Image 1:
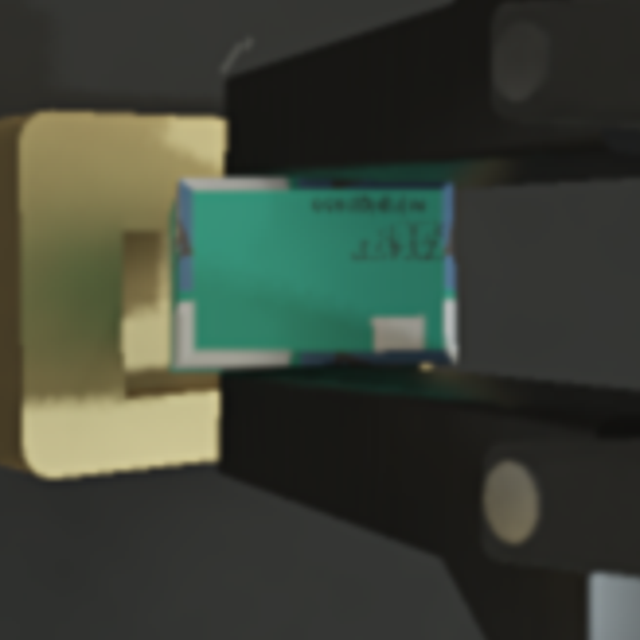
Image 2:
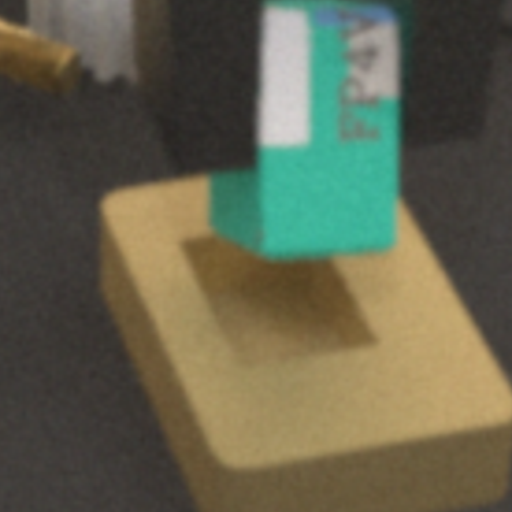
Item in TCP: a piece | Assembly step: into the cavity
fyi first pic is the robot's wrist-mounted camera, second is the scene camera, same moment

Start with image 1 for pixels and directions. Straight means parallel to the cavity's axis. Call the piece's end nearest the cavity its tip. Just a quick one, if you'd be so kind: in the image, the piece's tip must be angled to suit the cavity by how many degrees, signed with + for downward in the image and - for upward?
-4.2°
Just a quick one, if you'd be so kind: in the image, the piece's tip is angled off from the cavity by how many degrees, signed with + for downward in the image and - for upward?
+4.2°
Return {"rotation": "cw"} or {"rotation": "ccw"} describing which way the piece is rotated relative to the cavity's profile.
{"rotation": "cw"}
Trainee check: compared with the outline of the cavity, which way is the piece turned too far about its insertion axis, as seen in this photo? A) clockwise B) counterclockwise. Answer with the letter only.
A
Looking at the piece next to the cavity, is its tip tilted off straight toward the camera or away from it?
Its tip is tilted off away from the camera.
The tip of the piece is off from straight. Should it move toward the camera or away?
toward
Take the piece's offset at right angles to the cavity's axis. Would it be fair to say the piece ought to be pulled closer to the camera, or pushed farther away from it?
pulled
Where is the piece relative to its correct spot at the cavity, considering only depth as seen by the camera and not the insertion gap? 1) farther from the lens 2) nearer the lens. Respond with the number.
1
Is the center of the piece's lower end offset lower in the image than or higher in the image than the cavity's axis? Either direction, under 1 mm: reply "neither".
Higher
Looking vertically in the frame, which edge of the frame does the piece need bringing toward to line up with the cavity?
The bottom edge
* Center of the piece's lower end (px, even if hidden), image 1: x=283, y=294
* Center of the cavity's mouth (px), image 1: x=225, y=310
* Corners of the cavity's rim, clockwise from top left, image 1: x=122, y=230, x=317, y=229, x=319, y=383, x=124, y=399
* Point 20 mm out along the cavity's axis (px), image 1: x=357, y=317
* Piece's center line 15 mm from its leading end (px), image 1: x=303, y=280
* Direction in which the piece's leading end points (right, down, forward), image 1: [-0.12, 0.10, 0.99]
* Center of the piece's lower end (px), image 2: x=299, y=244
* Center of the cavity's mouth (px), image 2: x=276, y=291
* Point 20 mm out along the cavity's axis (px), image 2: x=286, y=140
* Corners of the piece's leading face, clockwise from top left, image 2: x=218, y=235, x=327, y=229, x=384, y=253, x=269, y=260
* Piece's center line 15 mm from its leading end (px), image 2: x=298, y=101
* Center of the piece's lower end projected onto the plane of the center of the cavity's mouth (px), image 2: x=295, y=297
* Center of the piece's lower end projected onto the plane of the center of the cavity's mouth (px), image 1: x=239, y=293
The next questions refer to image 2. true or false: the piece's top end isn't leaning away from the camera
false
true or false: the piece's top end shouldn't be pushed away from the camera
true
